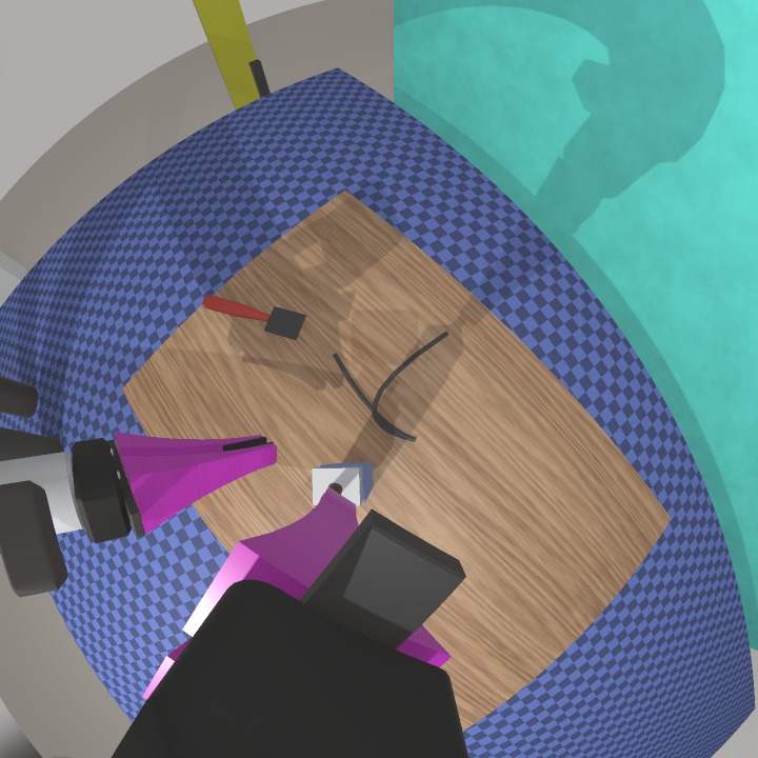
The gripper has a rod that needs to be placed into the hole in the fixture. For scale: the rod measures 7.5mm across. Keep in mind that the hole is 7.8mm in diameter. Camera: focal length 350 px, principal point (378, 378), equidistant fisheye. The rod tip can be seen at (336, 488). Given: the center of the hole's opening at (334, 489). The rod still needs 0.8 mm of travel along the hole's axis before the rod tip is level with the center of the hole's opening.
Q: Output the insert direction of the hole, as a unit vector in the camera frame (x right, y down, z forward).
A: [0.03, 0.22, 0.97]
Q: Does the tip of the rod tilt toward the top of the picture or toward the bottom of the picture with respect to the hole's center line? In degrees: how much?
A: Unclear from this view: probably between 25 degrees up and 19 degrees down. A closer look or another angle would help.
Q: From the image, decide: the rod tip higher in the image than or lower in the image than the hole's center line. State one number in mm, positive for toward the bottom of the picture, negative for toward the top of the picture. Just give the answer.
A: -0.2
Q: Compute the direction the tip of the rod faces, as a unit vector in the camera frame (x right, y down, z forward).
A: [0.00, 0.00, 1.00]
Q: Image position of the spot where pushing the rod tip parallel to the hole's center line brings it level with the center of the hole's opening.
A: (336, 488)
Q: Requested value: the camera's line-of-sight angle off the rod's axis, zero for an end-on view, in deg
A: 19 degrees
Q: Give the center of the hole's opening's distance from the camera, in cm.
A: 21.0 cm
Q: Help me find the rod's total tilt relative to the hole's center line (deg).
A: 13 degrees
